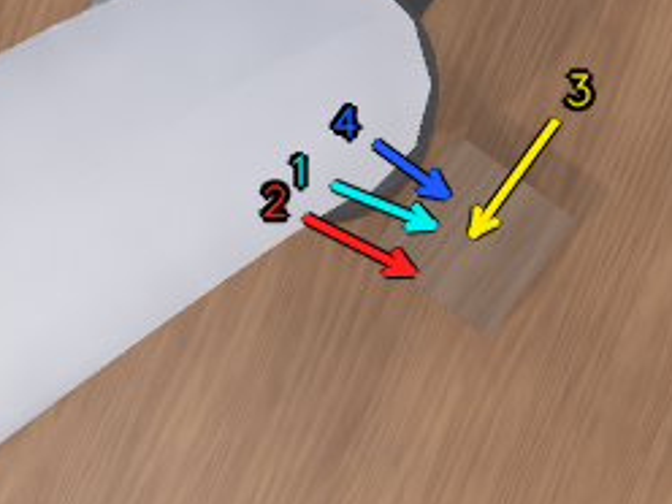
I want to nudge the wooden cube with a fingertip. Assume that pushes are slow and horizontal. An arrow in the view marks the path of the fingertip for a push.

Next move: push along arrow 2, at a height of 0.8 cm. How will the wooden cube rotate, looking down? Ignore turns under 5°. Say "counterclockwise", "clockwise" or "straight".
counterclockwise
